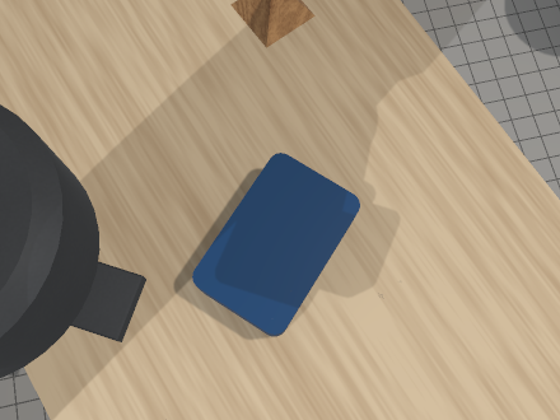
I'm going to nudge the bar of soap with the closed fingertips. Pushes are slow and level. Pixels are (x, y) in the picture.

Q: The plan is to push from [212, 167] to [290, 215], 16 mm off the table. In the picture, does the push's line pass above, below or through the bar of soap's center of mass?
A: Above it

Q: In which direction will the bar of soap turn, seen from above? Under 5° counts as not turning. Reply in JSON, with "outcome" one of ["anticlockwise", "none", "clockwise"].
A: {"outcome": "clockwise"}
